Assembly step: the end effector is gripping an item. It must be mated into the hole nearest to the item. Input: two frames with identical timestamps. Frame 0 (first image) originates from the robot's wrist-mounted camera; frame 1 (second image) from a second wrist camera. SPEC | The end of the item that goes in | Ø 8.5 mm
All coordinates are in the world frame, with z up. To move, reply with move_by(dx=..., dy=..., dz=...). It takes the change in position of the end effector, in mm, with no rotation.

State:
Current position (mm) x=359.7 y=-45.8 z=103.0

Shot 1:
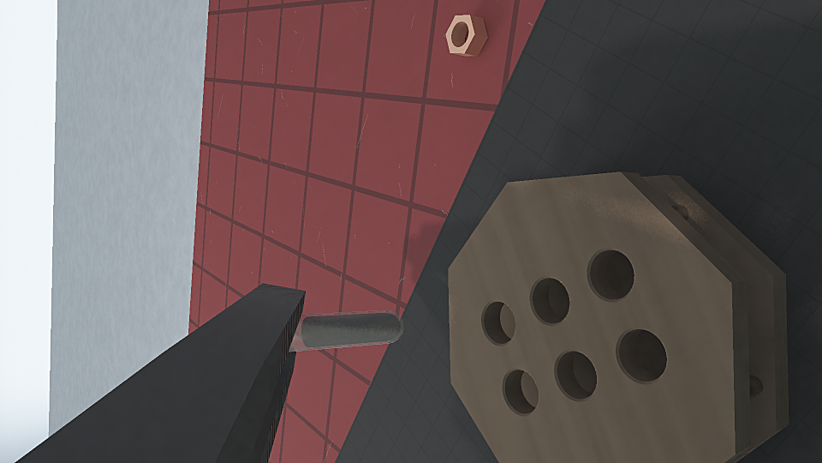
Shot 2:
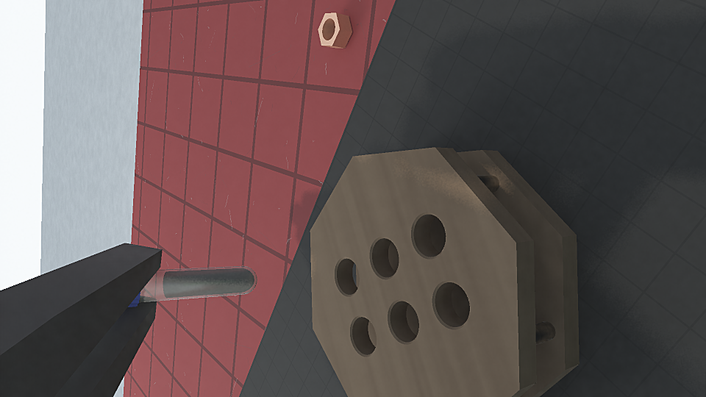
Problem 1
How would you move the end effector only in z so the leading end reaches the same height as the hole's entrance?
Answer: move_by(dx=0.0, dy=0.0, dz=-30.9)

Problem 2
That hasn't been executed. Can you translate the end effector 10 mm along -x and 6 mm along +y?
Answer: move_by(dx=-10.0, dy=6.0, dz=0.0)
